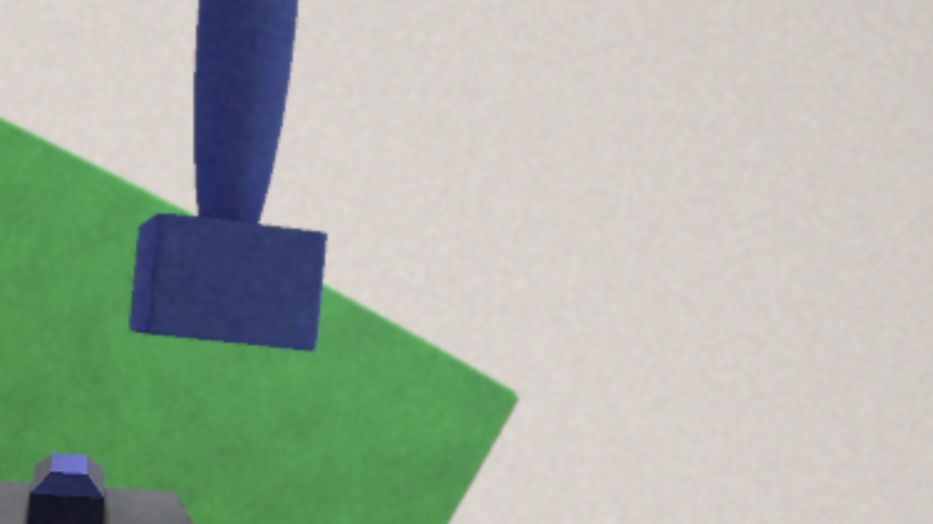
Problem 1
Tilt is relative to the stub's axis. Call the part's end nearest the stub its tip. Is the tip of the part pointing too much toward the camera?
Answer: Yes

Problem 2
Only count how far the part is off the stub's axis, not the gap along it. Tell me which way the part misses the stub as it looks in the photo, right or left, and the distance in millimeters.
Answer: Right, 12 millimeters
